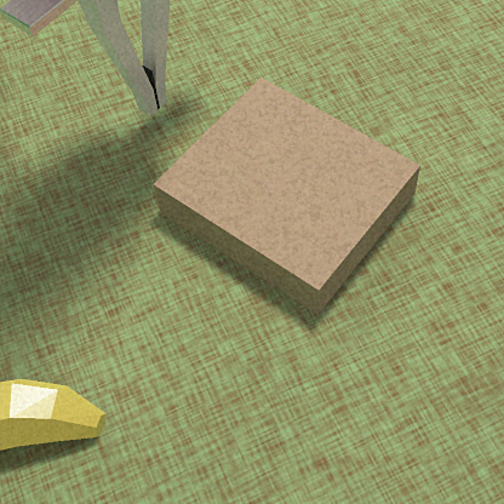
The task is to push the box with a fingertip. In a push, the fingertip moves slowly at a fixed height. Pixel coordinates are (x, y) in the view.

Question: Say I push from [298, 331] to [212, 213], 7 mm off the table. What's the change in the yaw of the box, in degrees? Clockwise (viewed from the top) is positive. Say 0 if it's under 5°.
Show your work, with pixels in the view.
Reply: In the view, it goes mostly up.
The center of mass is at [287, 188]. Projected to the push's height, it's at [287, 195].
The push's line passes left of the center of mass.
Pushing up, left of the center of mass, turns it clockwise.
Answer: 10
